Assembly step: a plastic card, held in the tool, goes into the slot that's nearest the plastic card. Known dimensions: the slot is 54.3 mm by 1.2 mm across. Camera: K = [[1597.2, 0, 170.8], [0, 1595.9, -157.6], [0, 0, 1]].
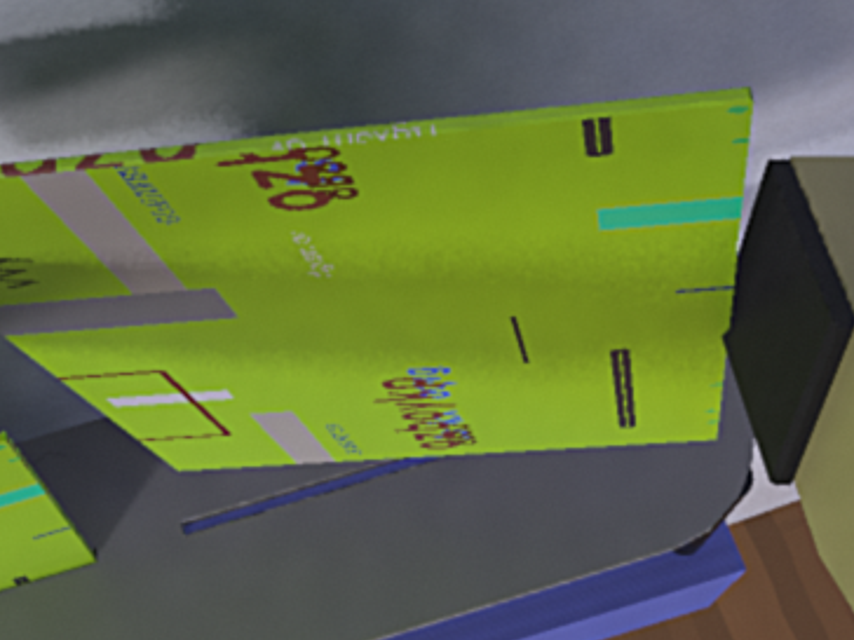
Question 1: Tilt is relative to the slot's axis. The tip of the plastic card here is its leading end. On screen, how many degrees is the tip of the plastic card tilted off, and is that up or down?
2°, up
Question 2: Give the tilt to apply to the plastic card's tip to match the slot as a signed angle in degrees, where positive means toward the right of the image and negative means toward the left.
-9°
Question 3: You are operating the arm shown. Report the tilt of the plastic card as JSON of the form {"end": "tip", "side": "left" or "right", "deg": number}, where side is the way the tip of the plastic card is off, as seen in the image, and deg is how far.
{"end": "tip", "side": "right", "deg": 9}
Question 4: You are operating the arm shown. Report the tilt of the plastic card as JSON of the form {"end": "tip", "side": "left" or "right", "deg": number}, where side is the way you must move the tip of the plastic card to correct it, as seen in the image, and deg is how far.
{"end": "tip", "side": "left", "deg": 9}
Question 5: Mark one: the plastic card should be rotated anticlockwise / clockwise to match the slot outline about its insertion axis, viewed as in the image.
anticlockwise
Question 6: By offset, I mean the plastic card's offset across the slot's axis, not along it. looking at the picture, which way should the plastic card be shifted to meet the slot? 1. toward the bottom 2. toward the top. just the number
2
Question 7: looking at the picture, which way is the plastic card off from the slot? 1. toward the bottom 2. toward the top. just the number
1
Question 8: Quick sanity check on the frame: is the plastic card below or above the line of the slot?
Below
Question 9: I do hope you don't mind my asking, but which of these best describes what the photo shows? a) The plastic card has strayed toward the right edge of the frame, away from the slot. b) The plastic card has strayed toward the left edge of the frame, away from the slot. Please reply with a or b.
a
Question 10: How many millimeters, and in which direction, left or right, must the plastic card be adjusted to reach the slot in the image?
1.2 mm, left
